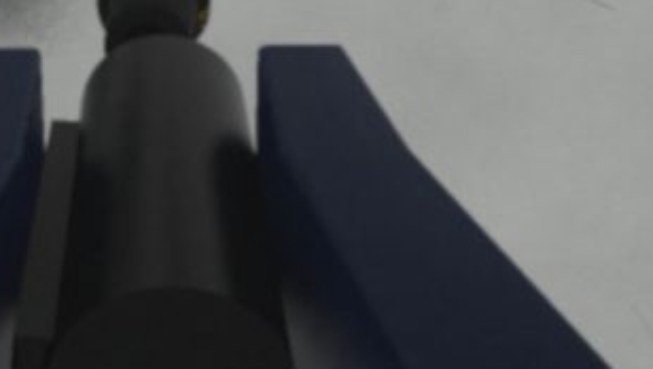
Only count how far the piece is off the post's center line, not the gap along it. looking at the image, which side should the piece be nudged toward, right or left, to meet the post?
left
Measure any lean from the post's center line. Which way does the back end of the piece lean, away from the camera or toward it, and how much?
Away from the camera, 3 degrees.
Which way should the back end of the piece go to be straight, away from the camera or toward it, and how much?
Toward the camera, 3 degrees.
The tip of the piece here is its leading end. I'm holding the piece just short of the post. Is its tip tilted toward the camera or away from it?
Toward the camera.
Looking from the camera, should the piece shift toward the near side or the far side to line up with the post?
Far side
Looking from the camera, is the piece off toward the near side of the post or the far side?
Near side
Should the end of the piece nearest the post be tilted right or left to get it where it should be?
right
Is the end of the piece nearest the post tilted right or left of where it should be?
left
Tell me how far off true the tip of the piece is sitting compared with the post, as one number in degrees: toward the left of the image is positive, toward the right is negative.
3°
